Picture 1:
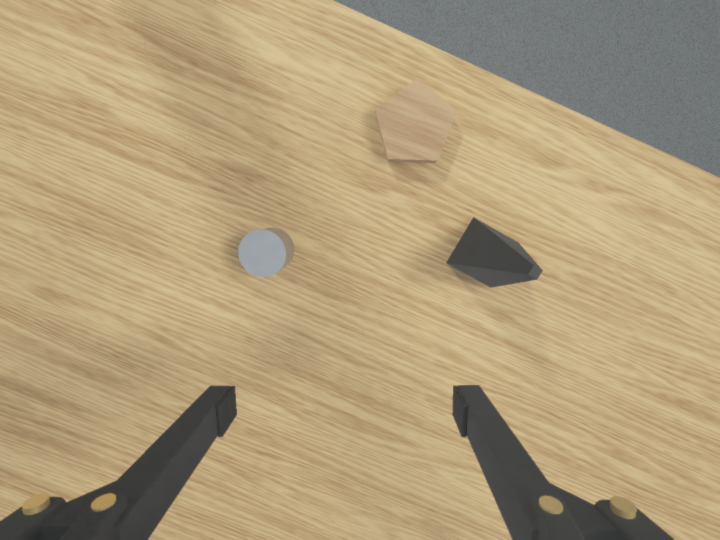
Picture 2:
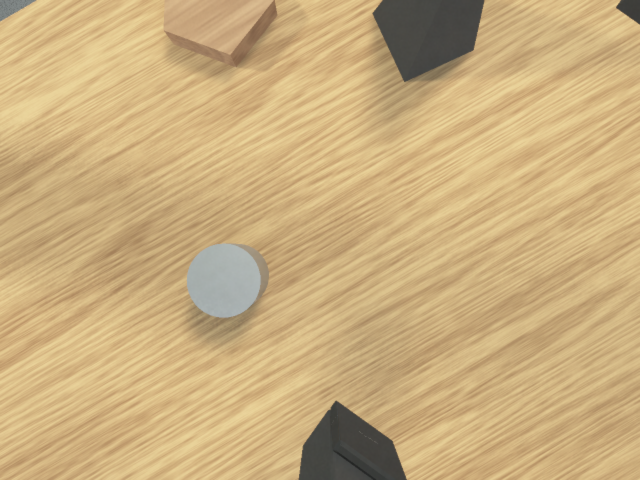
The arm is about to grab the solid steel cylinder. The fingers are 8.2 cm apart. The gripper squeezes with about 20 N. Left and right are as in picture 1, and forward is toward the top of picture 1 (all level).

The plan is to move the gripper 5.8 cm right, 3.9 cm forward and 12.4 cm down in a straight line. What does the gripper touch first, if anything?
The pyramid
